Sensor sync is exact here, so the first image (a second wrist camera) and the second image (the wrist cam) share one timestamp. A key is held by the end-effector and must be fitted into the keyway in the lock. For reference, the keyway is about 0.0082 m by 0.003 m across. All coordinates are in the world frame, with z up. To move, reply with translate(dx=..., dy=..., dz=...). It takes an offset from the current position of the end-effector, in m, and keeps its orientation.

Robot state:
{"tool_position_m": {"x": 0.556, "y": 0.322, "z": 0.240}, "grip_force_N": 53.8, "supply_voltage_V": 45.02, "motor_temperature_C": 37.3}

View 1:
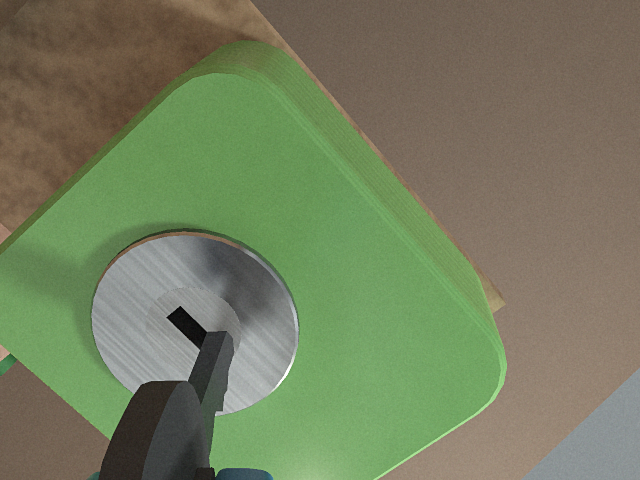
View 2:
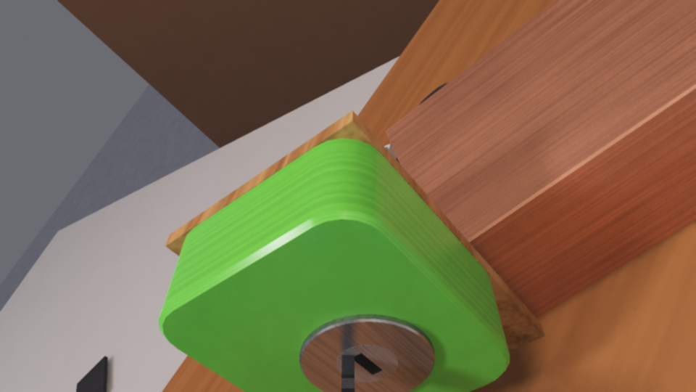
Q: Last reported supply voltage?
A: 45.02 V
